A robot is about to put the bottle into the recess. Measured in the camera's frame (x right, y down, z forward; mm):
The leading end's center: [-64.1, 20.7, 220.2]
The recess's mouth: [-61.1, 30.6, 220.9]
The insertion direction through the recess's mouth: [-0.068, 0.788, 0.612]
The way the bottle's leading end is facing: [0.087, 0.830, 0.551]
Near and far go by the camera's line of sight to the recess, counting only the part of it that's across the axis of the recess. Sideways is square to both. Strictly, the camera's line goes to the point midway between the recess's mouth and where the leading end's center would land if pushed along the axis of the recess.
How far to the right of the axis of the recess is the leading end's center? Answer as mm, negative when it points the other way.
-1.6
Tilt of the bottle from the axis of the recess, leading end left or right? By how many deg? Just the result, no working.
Right, 7.1°
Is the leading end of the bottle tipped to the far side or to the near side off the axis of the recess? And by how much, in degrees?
Near side, 6.8°
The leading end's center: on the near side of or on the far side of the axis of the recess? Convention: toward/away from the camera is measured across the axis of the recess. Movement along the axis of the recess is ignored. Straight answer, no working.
Far side
